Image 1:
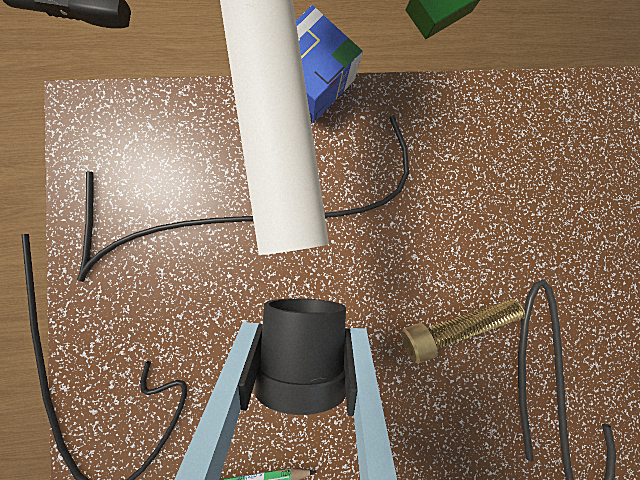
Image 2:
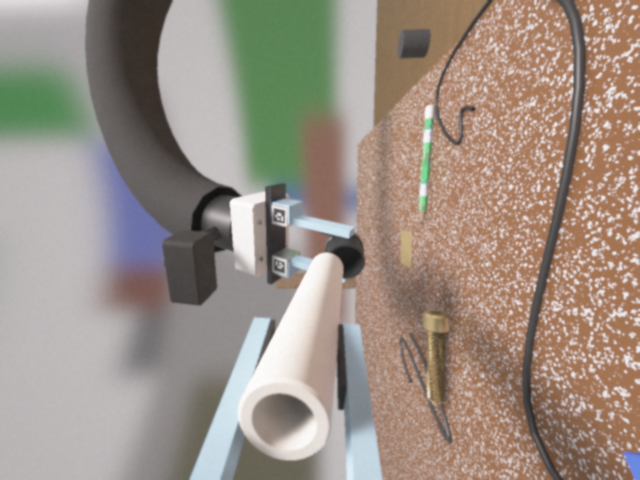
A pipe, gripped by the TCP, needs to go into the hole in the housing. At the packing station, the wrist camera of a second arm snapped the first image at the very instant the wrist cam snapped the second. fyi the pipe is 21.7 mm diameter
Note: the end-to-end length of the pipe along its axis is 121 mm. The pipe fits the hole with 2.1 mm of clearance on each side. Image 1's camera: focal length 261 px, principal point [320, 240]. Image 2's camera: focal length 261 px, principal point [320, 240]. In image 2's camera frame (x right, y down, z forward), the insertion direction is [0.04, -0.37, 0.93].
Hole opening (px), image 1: [305, 304]
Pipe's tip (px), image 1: [294, 249]
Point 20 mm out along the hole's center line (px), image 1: [308, 249]
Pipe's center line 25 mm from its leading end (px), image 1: [282, 168]
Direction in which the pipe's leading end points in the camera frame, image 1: [0.15, 0.99, 0.01]
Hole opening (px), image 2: [345, 262]
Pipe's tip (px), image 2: [327, 268]
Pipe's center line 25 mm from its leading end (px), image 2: [323, 280]
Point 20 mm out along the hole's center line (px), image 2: [347, 275]
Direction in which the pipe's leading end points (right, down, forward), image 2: [0.11, -0.18, 0.98]
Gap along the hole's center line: 19 mm
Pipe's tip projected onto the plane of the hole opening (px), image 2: [327, 256]
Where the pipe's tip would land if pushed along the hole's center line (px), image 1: [290, 312]
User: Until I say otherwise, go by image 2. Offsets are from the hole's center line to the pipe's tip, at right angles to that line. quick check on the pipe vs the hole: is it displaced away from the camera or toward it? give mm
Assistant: toward the camera, 5 mm
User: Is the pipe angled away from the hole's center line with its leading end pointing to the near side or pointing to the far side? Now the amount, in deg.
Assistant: 12 degrees to the far side
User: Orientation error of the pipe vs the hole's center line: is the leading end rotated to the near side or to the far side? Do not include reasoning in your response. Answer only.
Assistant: Far side
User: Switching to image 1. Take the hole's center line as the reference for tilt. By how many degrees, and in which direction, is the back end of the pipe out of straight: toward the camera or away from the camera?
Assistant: 4°, toward the camera
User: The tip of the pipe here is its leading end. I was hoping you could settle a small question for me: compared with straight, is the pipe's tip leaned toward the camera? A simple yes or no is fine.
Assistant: No
